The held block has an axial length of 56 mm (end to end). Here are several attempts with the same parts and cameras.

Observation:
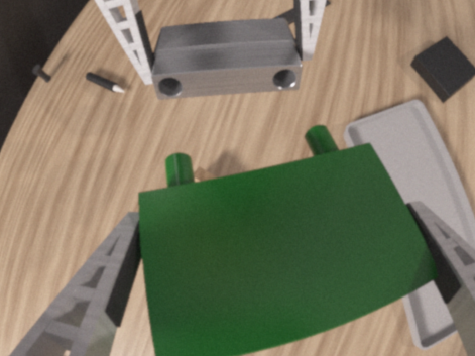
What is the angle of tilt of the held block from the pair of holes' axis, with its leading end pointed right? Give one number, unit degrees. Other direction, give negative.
-8.9
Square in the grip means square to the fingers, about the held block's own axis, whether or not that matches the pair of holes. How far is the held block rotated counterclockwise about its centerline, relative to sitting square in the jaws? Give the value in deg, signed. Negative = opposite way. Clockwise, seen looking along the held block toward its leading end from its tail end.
0.1
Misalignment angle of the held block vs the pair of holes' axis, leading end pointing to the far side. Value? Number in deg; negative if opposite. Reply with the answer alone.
0.1
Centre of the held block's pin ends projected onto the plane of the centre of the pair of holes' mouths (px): [241, 81]

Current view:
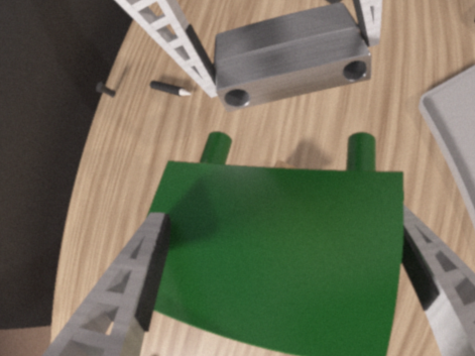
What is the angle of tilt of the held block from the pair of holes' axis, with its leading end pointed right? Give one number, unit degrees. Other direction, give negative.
16.4
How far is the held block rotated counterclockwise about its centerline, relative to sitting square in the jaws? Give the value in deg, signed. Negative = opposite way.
19.4
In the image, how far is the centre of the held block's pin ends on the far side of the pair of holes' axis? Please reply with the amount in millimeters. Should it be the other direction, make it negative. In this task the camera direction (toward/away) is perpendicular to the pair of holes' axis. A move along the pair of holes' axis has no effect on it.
-3
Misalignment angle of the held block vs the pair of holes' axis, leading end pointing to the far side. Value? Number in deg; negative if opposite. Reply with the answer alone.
-1.8
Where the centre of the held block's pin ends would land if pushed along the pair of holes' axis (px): [277, 82]

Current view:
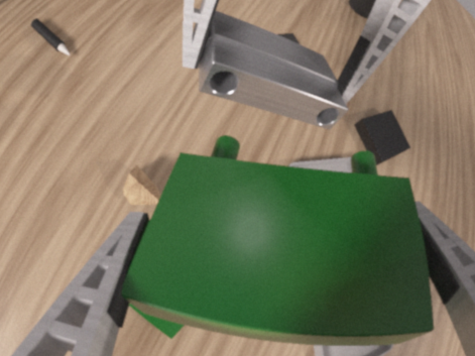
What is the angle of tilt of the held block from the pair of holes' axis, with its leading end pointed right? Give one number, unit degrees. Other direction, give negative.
13.3
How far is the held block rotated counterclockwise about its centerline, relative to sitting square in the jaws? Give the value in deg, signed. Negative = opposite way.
-0.3
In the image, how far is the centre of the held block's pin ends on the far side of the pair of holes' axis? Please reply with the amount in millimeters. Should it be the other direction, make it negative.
4
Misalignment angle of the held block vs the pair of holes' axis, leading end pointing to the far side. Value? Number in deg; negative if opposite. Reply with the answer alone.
12.3
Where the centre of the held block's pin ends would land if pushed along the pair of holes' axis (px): [284, 109]

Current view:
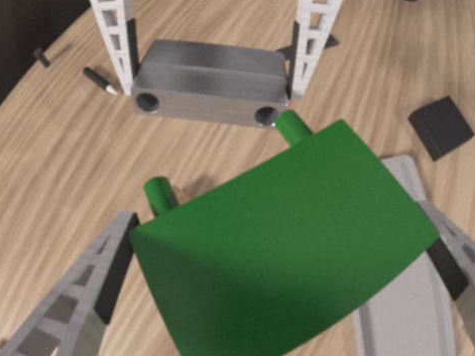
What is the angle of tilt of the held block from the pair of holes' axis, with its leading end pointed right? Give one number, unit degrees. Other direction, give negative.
-31.4
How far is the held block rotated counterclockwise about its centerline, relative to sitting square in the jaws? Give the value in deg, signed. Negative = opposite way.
4.7
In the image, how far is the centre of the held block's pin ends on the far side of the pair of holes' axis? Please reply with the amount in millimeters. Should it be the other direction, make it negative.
-4
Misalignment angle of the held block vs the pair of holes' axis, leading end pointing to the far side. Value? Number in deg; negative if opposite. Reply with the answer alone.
-1.1
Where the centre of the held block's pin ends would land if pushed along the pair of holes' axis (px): [226, 104]

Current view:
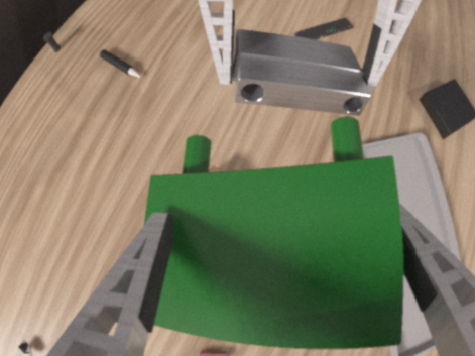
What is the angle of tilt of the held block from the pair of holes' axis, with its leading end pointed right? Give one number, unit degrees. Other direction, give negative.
6.2
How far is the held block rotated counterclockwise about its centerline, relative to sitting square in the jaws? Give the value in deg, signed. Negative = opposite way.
19.1
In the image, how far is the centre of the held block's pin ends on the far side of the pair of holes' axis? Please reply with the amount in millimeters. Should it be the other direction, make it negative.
-20
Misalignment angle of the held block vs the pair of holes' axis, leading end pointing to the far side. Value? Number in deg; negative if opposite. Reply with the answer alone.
-13.6
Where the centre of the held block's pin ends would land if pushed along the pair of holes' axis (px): [261, 67]

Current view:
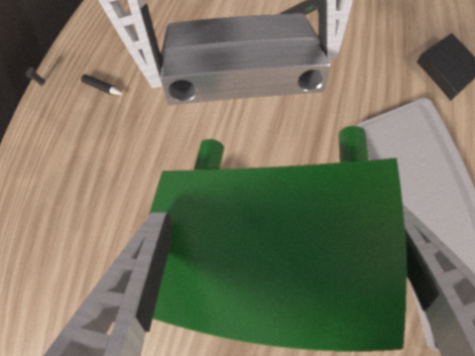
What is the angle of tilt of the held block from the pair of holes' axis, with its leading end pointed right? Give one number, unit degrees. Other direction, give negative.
15.2
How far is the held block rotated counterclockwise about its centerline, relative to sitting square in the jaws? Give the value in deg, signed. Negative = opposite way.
19.4
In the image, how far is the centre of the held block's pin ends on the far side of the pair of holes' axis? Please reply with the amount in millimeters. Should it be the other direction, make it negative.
6
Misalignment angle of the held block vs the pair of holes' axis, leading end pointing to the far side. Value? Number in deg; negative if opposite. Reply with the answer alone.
-2.4
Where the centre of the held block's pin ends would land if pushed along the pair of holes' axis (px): [266, 93]

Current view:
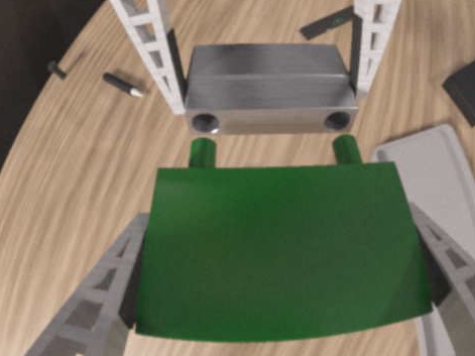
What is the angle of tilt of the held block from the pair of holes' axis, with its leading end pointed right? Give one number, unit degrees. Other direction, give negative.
0.0
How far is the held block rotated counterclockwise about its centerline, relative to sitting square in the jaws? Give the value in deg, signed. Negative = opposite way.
0.0
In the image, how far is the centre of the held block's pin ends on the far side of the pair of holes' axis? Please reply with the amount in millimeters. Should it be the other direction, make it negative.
0
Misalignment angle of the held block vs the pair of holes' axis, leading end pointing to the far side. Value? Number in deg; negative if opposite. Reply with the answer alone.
0.0
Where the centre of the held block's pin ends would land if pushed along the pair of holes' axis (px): [273, 122]

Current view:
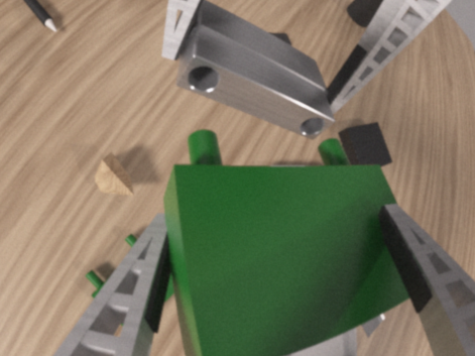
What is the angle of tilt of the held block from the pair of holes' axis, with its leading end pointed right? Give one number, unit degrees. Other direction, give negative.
-7.8
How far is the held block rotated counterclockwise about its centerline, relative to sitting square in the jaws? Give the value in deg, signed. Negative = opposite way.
-22.4
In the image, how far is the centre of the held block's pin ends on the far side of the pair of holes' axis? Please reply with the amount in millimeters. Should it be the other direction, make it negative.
3
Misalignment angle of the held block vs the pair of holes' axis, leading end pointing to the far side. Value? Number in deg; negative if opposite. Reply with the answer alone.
-3.9
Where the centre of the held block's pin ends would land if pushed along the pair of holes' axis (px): [267, 110]
